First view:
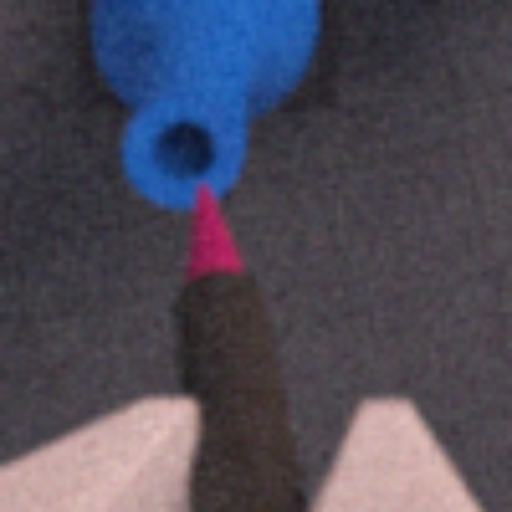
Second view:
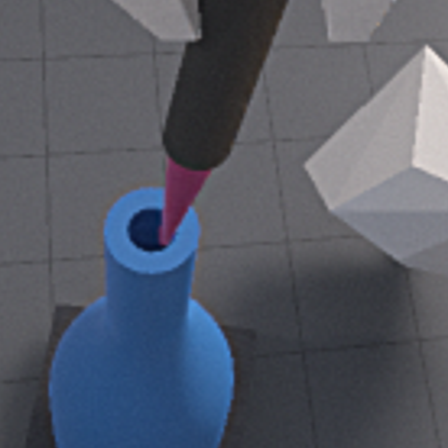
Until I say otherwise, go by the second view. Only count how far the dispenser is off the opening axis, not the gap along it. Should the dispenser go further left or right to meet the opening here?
left
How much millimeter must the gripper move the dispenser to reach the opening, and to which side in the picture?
1.6 mm to the left
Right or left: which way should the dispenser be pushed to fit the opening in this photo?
It should be pushed to the left.
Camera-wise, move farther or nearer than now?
Farther
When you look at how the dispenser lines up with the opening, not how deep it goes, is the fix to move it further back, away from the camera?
Yes
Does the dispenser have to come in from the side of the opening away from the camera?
No
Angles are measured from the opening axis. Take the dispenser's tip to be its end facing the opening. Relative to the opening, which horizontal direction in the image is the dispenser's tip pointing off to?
Left
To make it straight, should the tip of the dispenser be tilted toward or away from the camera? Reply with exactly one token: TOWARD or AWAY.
TOWARD
